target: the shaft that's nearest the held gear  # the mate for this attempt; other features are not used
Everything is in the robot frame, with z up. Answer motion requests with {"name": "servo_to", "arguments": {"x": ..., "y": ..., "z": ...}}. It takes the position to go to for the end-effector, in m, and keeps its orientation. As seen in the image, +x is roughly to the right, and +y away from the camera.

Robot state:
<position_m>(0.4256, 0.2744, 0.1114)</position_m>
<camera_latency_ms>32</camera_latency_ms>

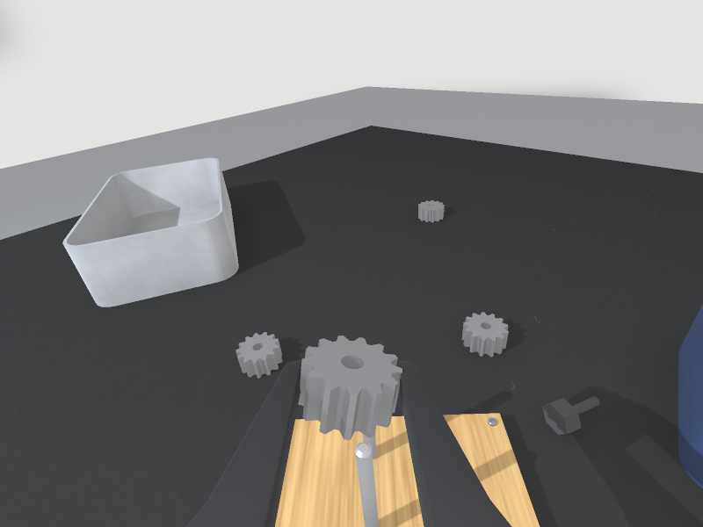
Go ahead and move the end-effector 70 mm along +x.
{"name": "servo_to", "arguments": {"x": 0.4956, "y": 0.2744, "z": 0.1114}}

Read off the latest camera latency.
32 ms
